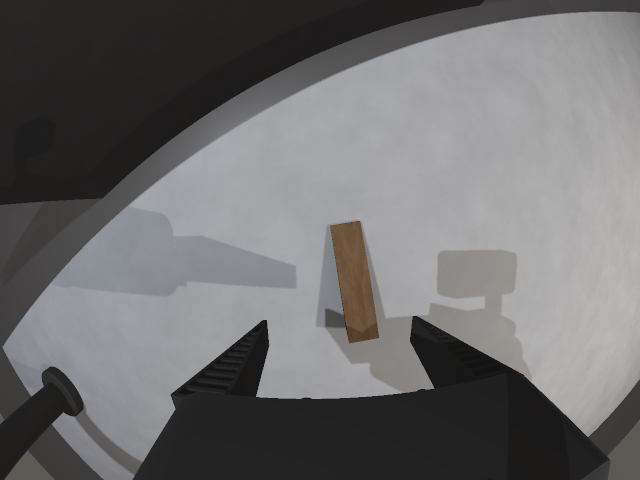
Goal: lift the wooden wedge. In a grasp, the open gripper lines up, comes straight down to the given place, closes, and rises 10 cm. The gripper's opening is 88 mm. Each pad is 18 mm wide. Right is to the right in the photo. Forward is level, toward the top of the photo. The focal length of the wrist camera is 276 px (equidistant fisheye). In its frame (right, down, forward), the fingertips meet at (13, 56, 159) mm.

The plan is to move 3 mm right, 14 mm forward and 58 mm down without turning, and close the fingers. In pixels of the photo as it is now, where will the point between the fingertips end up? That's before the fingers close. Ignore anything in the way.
(339, 283)

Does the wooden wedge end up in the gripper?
No.
